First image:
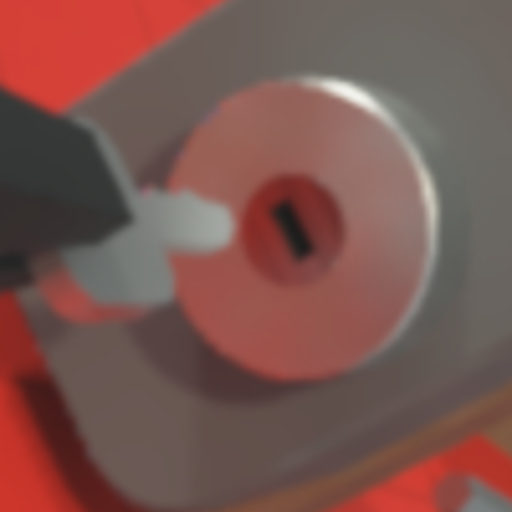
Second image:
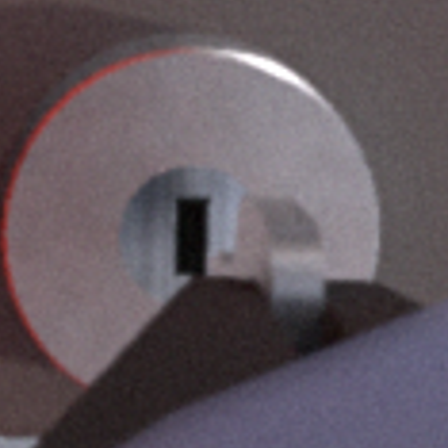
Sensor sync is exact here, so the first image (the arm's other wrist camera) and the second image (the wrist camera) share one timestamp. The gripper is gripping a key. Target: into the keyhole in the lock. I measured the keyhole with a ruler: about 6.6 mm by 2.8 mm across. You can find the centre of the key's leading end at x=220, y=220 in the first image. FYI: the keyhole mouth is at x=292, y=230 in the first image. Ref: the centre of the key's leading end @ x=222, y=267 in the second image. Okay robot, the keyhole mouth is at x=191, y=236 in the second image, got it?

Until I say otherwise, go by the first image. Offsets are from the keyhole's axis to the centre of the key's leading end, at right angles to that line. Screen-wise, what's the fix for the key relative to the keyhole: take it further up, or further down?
Take it further down on the screen.

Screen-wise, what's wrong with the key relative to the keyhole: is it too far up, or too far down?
It's too far up on the screen.
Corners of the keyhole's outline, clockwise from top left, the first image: x=268, y=209, x=289, y=196, x=317, y=252, x=295, y=264
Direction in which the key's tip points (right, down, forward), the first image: [0.51, -0.04, 0.86]
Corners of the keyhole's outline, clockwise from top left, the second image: x=176, y=196, x=209, y=197, x=206, y=275, x=173, y=275
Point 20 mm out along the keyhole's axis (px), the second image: x=212, y=290
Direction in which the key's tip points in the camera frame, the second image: [-0.06, -0.16, 0.98]
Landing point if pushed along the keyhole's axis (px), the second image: x=203, y=223
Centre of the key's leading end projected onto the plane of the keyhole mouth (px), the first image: x=295, y=216
